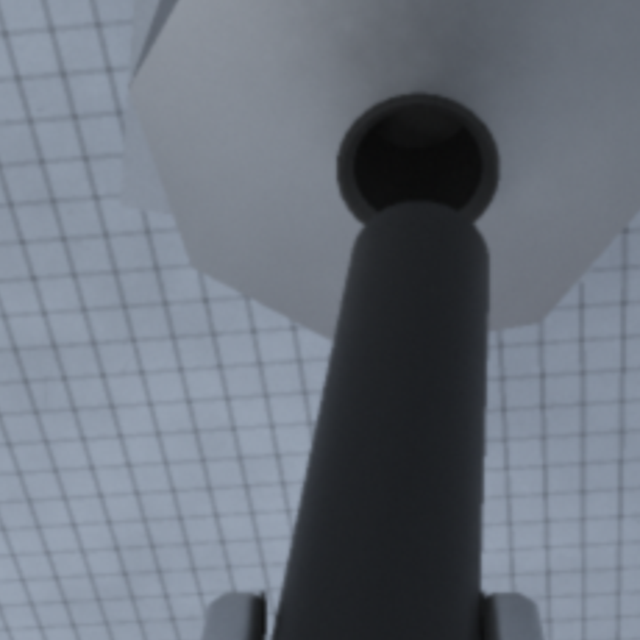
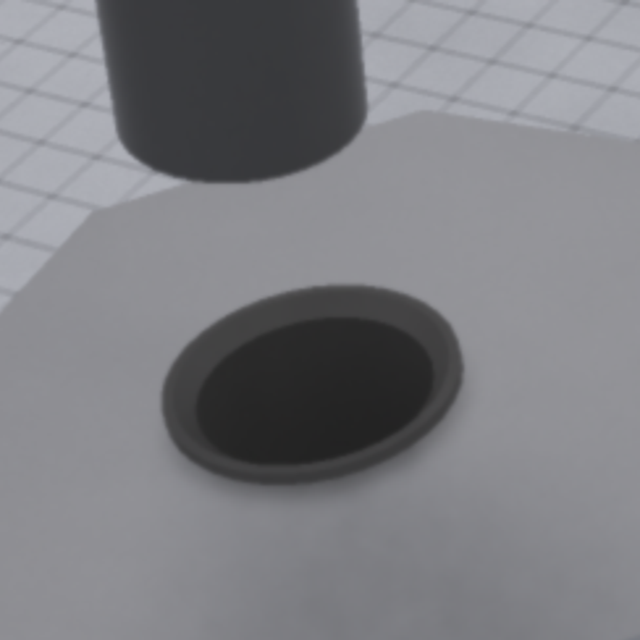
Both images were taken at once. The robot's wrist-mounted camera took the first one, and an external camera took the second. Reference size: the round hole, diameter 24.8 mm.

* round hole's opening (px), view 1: (418, 173)
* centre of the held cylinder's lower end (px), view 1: (420, 265)
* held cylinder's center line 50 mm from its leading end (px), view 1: (400, 431)
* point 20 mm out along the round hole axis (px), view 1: (419, 227)
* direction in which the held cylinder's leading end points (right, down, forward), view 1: [0.08, -0.58, 0.81]
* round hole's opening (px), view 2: (311, 375)
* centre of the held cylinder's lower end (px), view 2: (242, 113)
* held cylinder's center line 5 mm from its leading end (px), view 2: (236, 68)
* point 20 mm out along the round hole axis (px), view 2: (271, 216)
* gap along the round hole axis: 32 mm
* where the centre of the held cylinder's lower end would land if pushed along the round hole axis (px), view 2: (308, 375)
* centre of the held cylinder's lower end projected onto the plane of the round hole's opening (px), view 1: (418, 174)

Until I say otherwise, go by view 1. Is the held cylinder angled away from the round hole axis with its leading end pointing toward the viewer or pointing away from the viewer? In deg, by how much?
away, 4°

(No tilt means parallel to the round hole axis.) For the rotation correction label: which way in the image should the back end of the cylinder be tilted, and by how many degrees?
Right, 4°

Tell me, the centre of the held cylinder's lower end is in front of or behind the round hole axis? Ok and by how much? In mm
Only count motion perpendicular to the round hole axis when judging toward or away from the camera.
0 mm

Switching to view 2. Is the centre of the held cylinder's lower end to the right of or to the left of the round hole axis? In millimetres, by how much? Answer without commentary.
0 mm
